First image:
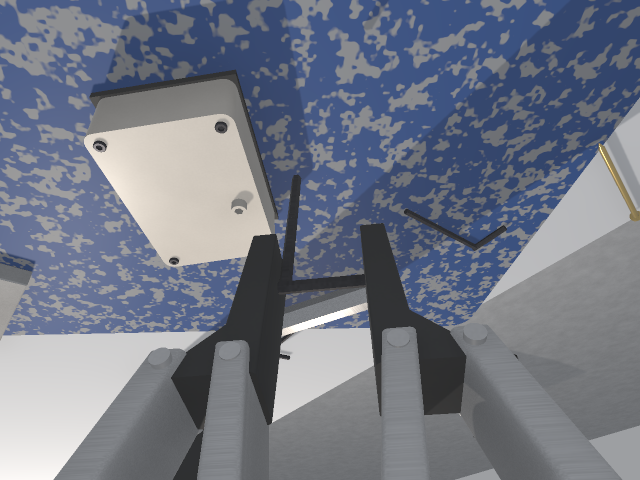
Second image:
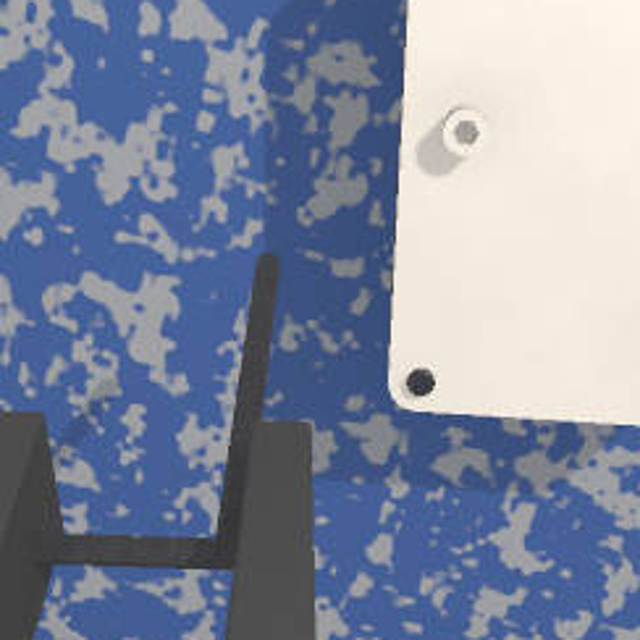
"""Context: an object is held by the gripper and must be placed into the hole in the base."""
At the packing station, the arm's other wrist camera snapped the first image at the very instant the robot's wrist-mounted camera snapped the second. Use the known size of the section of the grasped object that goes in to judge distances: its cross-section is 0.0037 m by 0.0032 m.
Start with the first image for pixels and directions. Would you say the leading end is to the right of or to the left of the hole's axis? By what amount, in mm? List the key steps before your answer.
Leading end at (296, 178), hole at (238, 211)
Gap along the axis ≈ 5.8 mm
Pushed straight in, it lands at (295, 168)
Its miss has a component of 57.7 px to the right
Scale that way ≈ 2.38 px/mm
Offset = 57.7 / 2.38 = 24.2 mm
Answer: Right, 24.2 mm
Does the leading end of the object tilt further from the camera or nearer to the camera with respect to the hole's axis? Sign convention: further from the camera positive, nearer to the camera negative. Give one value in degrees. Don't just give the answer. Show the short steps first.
Leading end at (296, 178)
50 mm back along its center line: (288, 256)
If it were straight, that would be at (305, 283)
The difference has a component of 22.6 px nearer to the camera
At about 1.84 px/mm, that's 22.6 / 1.84 = 12.3 mm
Its tail end leans asin(12.3 / 50) = 14° that way, so its leading end points further from the camera
Answer: 14
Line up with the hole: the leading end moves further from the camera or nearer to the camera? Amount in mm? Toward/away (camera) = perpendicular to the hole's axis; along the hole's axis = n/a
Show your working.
Leading end at (296, 178), hole at (238, 211)
Gap along the axis ≈ 5.8 mm
Pushed straight in, it lands at (295, 168)
Its miss has a component of 42.8 px nearer to the camera
Scale that way ≈ 1.7 px/mm
Offset = 42.8 / 1.7 = 25.2 mm
Answer: Further, 25.2 mm
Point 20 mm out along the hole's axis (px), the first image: (237, 246)
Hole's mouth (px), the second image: (465, 133)
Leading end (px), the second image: (268, 261)
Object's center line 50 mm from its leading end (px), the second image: (239, 474)
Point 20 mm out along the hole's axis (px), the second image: (466, 159)
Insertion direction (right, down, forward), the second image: [0.06, -0.44, 0.90]
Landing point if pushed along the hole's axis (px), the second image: (273, 251)
